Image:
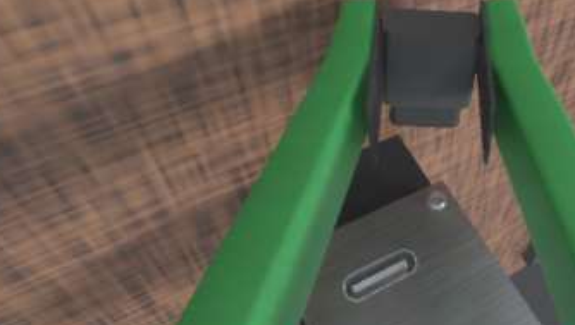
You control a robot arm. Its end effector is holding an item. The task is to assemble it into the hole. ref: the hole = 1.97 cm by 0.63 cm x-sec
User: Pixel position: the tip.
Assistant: (424, 119)

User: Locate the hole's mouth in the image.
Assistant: (380, 274)

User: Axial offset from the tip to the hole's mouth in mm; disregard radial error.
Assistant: 24.6 mm

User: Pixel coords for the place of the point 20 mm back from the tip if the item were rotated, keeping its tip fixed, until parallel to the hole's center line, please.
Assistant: (431, 68)

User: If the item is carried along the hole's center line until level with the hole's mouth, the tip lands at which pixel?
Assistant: (417, 170)

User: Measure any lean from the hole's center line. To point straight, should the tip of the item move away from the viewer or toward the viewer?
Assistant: away

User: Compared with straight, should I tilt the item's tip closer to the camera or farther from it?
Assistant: Farther from the camera.

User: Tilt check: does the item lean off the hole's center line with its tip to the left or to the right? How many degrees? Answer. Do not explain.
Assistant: 2° right

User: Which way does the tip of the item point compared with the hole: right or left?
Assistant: Right

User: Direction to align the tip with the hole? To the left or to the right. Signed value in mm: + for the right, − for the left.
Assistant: -6.6

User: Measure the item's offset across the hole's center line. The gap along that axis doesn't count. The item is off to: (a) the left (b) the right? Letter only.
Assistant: b

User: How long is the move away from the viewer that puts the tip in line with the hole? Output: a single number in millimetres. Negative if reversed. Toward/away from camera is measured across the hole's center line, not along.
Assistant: -33.1

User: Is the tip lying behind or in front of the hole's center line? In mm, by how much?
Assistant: 33.1 mm behind

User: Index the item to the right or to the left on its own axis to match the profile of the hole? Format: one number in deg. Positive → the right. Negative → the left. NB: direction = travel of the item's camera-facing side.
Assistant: 31

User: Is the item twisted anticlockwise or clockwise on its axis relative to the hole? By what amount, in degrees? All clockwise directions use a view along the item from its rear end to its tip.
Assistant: 31° clockwise

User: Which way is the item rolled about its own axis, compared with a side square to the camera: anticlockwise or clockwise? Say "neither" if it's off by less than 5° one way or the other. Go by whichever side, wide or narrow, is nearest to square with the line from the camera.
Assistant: neither
